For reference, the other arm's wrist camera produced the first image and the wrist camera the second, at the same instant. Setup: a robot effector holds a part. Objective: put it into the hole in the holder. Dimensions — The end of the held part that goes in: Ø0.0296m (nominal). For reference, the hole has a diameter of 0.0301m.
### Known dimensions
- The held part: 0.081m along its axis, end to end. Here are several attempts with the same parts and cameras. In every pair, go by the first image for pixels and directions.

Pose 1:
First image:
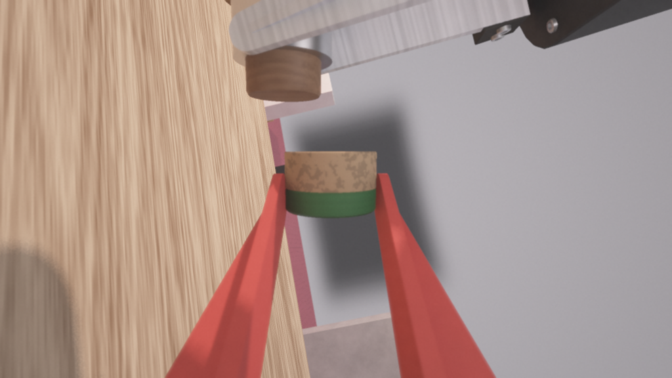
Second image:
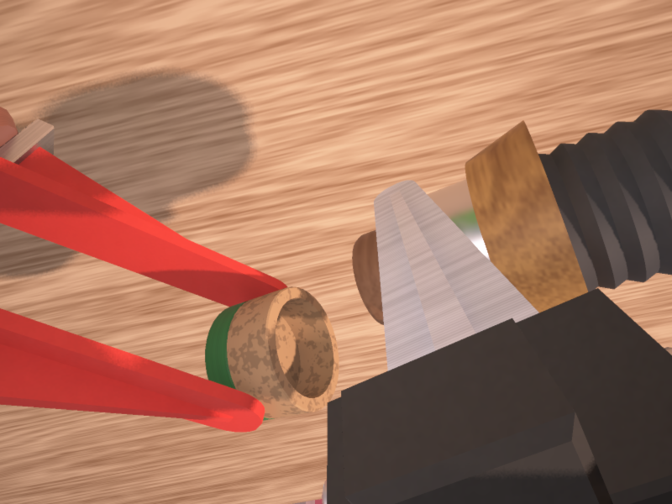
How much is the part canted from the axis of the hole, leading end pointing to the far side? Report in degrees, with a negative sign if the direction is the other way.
0.0

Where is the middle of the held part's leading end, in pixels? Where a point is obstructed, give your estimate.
(284, 96)

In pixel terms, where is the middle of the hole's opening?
(330, 151)

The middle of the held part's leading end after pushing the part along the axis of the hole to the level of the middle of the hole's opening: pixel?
(285, 151)

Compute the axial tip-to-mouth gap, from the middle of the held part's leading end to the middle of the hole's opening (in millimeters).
22

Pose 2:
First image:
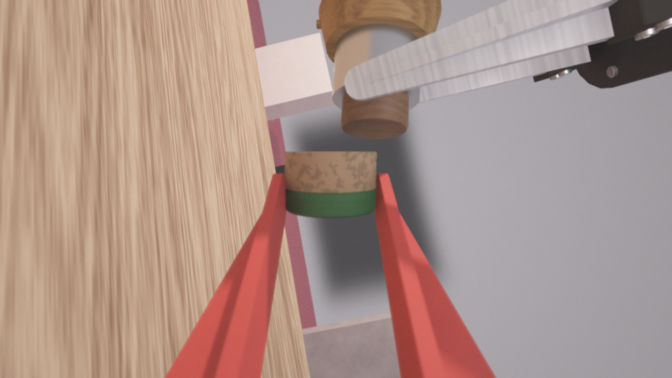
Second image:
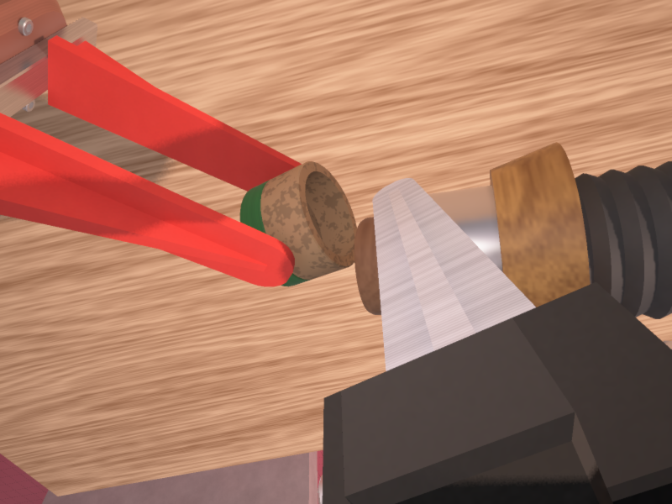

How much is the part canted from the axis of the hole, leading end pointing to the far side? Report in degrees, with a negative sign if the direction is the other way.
-14.3

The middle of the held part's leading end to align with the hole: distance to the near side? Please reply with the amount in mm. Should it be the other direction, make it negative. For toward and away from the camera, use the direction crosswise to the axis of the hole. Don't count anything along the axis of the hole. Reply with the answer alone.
12

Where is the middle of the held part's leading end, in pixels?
(374, 129)

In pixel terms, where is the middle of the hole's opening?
(330, 151)

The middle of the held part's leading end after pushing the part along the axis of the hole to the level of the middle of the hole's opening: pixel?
(373, 151)

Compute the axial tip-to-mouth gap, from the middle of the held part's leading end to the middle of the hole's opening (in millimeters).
10

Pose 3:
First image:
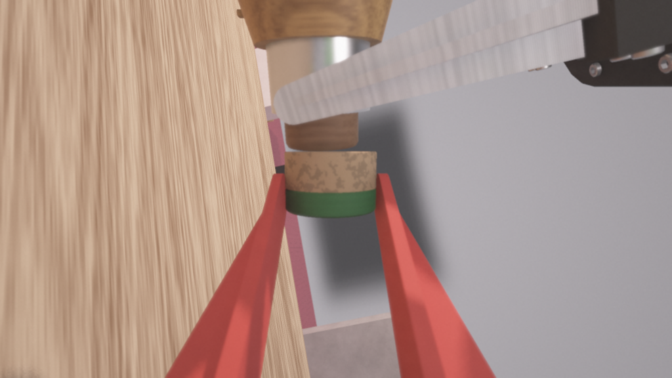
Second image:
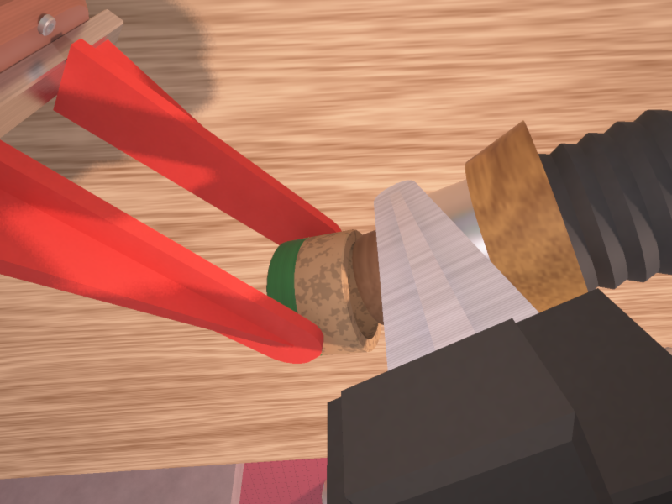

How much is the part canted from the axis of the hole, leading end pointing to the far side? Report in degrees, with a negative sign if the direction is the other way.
11.0

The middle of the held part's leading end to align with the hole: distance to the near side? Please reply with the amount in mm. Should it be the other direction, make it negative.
0

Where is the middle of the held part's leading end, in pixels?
(322, 144)

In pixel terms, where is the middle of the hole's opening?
(330, 151)

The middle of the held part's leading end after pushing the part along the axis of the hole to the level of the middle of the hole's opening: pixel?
(322, 151)

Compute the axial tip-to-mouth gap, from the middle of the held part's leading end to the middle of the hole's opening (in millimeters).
3

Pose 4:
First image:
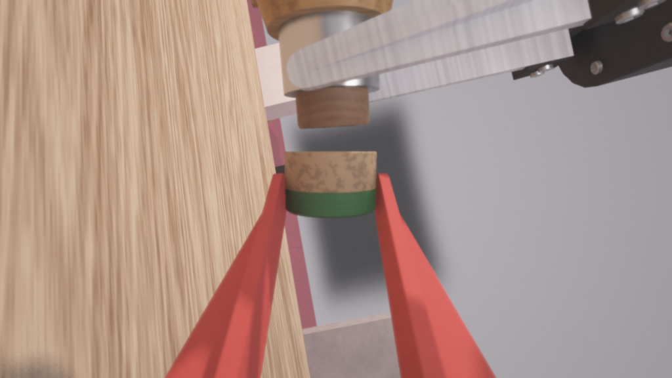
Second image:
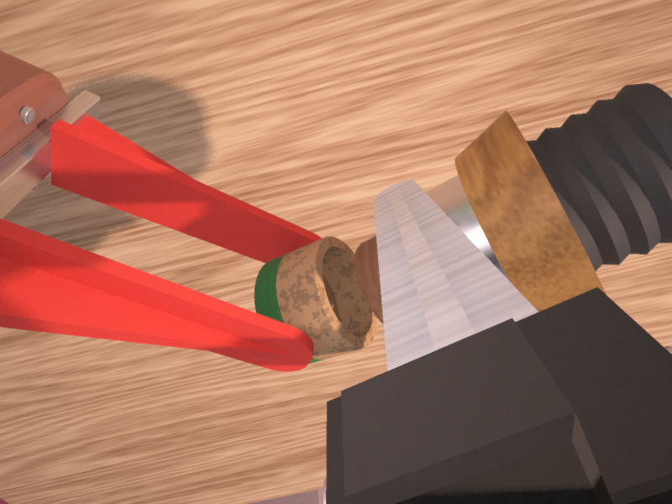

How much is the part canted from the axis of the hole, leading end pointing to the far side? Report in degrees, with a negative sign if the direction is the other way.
3.5

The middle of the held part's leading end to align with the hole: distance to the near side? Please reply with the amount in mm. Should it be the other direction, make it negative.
2

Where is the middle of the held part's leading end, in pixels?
(333, 126)

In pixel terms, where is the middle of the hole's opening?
(330, 151)

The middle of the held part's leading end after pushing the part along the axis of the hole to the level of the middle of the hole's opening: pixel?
(333, 151)

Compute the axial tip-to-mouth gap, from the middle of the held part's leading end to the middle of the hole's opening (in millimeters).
10
